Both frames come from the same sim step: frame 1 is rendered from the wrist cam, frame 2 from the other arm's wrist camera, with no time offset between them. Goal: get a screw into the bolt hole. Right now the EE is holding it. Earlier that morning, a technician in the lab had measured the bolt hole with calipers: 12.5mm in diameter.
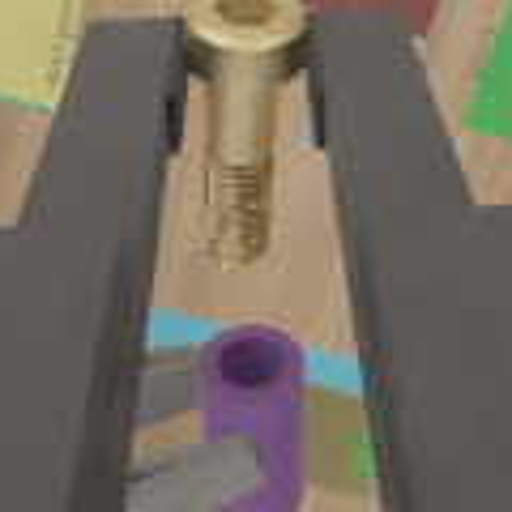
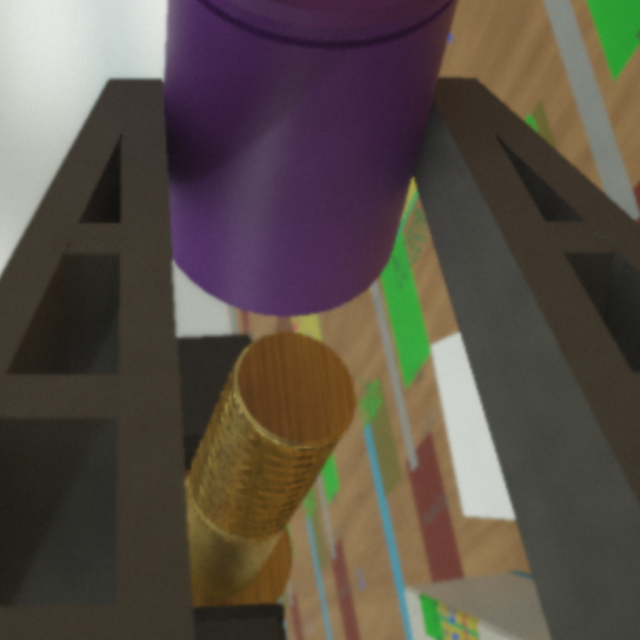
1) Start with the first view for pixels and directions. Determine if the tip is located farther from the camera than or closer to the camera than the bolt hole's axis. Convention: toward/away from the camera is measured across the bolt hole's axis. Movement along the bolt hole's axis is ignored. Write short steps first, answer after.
The first view: tip at [235, 246], bolt hole at [251, 361]
The second view: tip at [295, 385], bolt hole at [276, 214]
Let g be the gap along the axis, d the offset away from the first view's camera, and s the offset to the right in the first view
s ≈ -2.4 mm
In the first view it looks 19.1 mm out along the axis: 0.73 g + 0.69 d + 0.01 s = 19.1
In the second view it looks 4.0 mm across the axis (right is positive): 0.98 d - 0.21 s = 4.0
Solving: g = 22.8 mm, d = 3.6 mm
Answer: farther
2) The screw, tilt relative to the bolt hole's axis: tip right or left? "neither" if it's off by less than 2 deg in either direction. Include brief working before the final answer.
Tip at [235, 246]
30 mm back along its center line: [241, 109]
If it were straight, that would be at [230, 96]
The difference has a component of 10.6 px right
At about 6.2 px/mm, that's 10.6 / 6.2 = 1.7 mm
Its tail end leans asin(1.7 / 30) = 3° that way, so its tip points left
Answer: left
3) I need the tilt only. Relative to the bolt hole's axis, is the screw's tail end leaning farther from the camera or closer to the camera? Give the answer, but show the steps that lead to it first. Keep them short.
Tip at [235, 246]
30 mm back along its center line: [241, 109]
If it were straight, that would be at [230, 96]
The difference has a component of 12.1 px closer to the camera
At about 3.09 px/mm, that's 12.1 / 3.09 = 3.9 mm
Its tail end leans asin(3.9 / 30) = 7° that way, so its tip points farther from the camera
Answer: closer
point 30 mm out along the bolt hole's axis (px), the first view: [248, 225]
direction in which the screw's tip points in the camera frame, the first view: [-0.04, 0.85, 0.52]
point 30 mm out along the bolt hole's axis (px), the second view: [249, 401]
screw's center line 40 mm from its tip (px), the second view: [214, 544]
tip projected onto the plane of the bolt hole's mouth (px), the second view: [324, 238]
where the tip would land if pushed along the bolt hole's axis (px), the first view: [238, 348]
